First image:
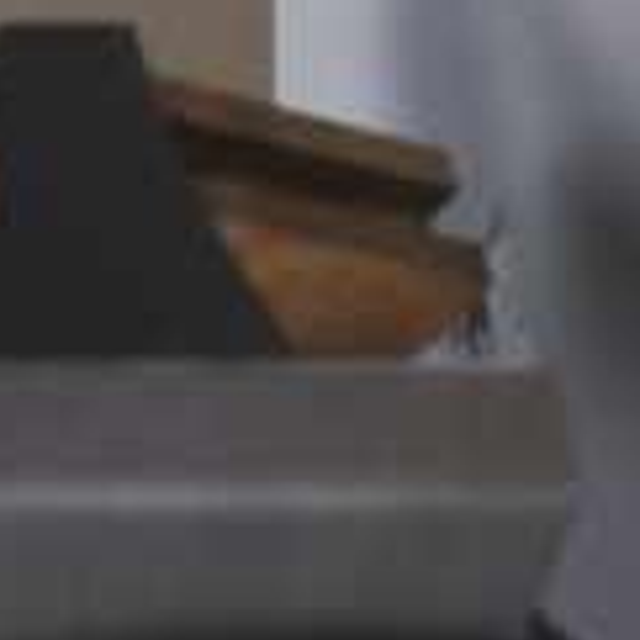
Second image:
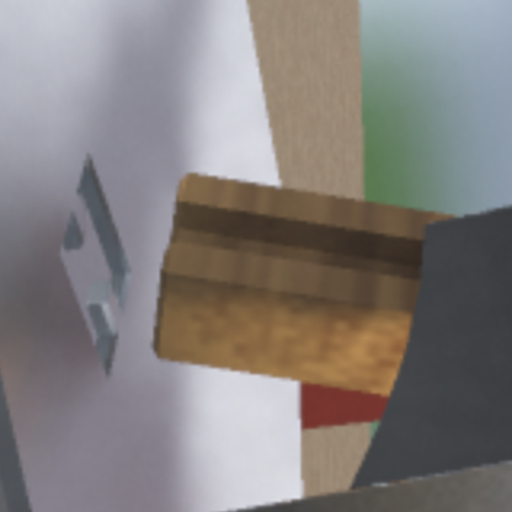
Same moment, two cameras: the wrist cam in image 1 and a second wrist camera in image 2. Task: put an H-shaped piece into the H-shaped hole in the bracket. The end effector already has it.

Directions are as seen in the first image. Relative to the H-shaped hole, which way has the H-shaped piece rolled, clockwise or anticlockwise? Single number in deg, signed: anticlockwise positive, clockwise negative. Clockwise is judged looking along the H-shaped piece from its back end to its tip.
8.8
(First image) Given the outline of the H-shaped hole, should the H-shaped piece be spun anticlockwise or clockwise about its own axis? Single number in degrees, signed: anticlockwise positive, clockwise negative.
-8.8
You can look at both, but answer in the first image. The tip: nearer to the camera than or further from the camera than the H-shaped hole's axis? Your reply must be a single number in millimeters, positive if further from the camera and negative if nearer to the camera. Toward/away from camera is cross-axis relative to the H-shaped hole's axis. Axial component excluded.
-1.4
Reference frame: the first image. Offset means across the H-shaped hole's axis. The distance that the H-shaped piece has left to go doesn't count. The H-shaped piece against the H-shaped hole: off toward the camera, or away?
toward the camera
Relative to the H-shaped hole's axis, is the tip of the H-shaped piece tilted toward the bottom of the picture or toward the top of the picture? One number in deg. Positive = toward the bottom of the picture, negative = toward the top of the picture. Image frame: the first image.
8.8
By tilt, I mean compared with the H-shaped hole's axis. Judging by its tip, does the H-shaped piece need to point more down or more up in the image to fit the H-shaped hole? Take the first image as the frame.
up
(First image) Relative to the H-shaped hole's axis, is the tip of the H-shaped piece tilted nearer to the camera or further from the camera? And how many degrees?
18.6 degrees further
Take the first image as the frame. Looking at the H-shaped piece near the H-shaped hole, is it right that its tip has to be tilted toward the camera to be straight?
Yes
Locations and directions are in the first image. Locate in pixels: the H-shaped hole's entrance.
[485, 328]
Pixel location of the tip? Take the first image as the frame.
[427, 267]
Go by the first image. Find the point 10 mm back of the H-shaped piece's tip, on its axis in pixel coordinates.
[307, 238]
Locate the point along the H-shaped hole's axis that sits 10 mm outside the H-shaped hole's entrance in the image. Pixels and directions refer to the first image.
[343, 323]
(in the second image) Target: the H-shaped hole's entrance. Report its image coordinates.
[98, 263]
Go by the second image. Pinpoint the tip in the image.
[165, 264]
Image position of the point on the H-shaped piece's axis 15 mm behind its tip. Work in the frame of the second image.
[338, 292]
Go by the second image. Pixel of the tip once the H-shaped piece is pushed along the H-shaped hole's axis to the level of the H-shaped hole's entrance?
[114, 271]
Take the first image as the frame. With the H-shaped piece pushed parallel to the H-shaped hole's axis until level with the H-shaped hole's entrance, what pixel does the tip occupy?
[492, 269]
